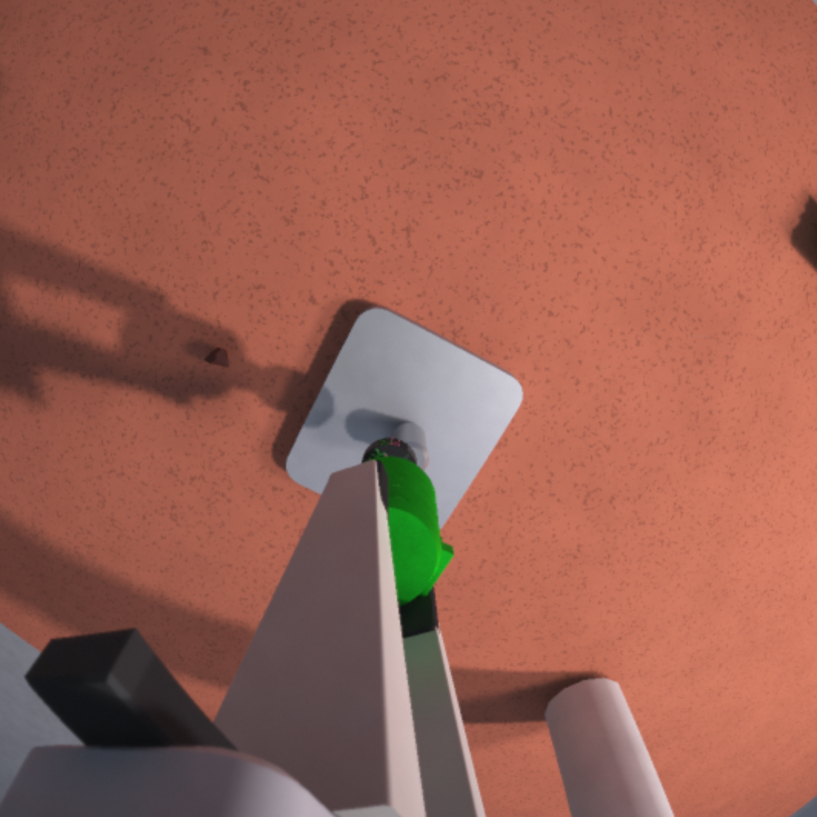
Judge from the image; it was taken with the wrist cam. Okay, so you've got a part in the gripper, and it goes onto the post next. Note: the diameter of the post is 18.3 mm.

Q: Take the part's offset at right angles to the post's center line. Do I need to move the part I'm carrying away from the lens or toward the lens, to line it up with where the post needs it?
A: I need to move it away from the lens.

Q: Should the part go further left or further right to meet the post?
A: right

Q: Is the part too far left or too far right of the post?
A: left

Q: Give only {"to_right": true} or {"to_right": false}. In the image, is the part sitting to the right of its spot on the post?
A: {"to_right": false}
